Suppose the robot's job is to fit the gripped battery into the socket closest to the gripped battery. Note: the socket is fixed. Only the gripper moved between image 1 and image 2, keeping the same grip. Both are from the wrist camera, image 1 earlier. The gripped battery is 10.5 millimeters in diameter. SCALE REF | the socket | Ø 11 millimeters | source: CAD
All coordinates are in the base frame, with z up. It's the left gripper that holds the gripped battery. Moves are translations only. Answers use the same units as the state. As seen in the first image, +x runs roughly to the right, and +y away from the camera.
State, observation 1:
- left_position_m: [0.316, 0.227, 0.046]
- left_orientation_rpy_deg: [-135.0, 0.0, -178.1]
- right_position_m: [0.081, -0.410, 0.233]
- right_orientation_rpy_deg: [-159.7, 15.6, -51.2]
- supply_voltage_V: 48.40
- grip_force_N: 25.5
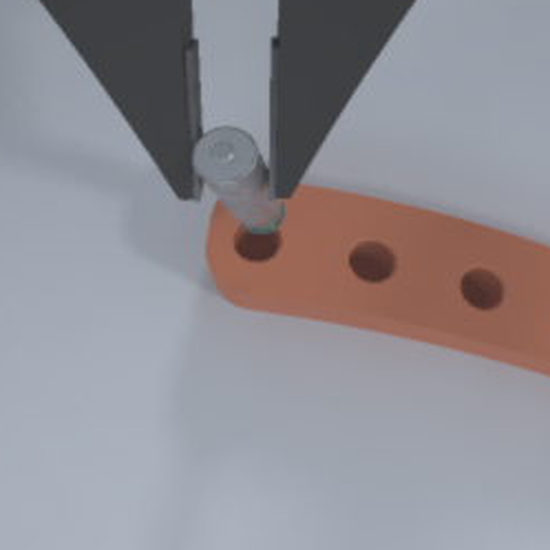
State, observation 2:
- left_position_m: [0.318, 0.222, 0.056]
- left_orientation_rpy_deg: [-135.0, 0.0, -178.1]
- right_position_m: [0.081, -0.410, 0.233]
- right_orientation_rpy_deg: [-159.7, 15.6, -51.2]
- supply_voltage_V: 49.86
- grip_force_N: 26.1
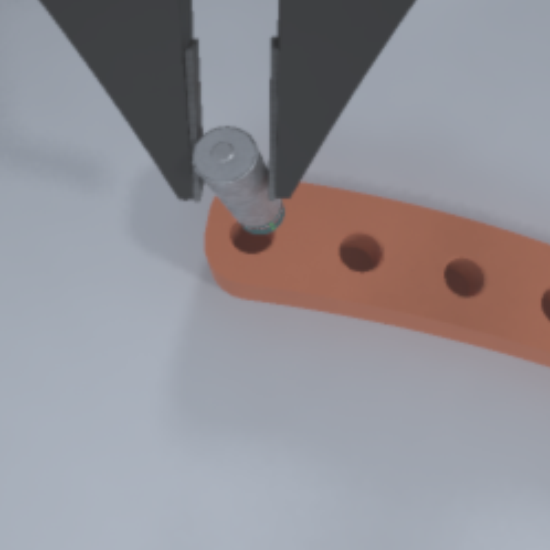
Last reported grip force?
26.1 N
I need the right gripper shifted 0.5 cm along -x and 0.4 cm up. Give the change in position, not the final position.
[-0.005, 0.000, 0.004]
